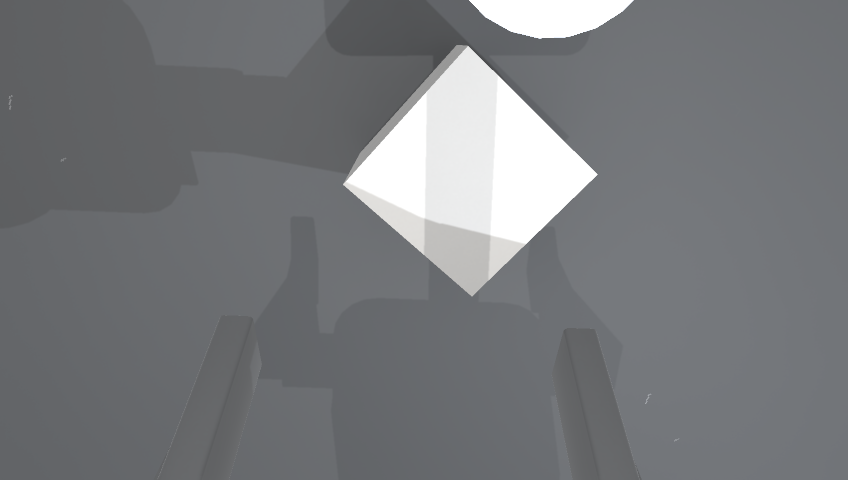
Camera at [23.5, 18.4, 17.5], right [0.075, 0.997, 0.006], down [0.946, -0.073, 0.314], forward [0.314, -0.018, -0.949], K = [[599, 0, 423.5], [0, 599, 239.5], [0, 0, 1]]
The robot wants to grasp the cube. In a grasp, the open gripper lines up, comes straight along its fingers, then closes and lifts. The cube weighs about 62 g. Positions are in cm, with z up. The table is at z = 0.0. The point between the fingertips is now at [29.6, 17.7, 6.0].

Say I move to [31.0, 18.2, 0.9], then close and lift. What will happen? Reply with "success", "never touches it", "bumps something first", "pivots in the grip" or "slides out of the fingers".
never touches it
